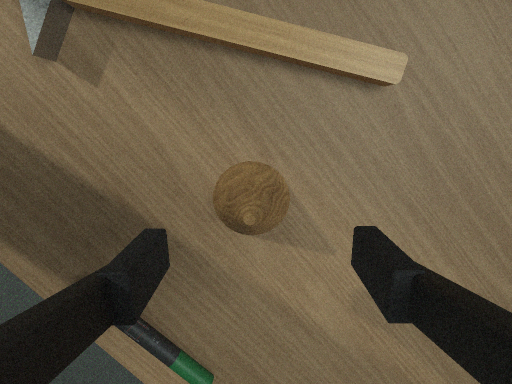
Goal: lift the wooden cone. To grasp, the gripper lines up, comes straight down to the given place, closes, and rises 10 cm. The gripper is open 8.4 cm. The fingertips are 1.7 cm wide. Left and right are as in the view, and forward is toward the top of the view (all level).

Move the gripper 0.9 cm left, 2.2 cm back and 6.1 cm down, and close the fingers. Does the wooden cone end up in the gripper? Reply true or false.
false
